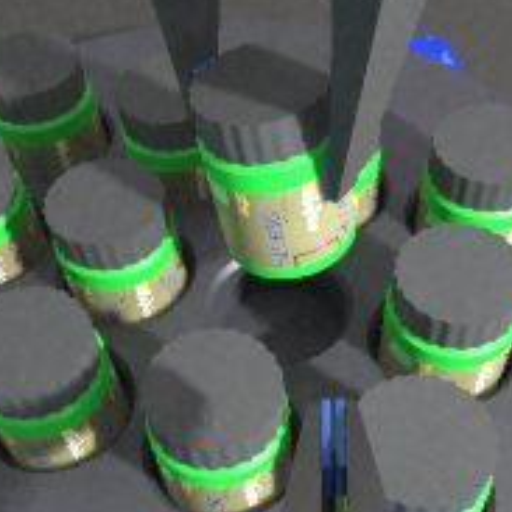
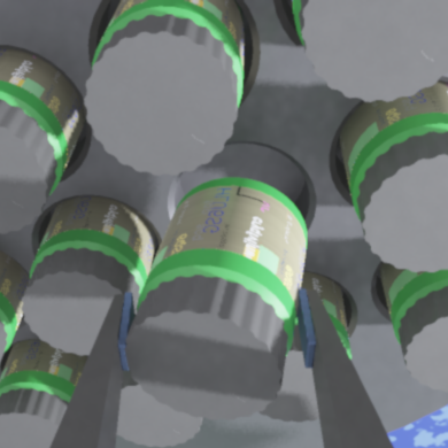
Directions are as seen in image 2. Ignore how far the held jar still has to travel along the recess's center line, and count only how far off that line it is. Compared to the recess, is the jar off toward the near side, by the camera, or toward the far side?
Toward the near side, 8 mm.

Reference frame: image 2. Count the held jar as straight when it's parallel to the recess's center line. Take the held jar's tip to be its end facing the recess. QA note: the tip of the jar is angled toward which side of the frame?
Right
